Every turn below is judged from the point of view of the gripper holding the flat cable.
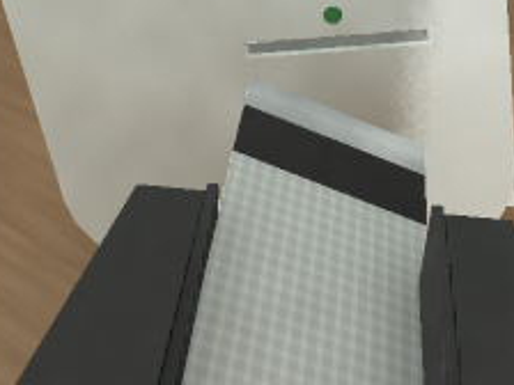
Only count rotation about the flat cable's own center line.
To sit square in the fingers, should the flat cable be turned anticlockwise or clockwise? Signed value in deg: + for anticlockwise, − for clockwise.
19.4

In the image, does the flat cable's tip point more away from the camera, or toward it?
Away
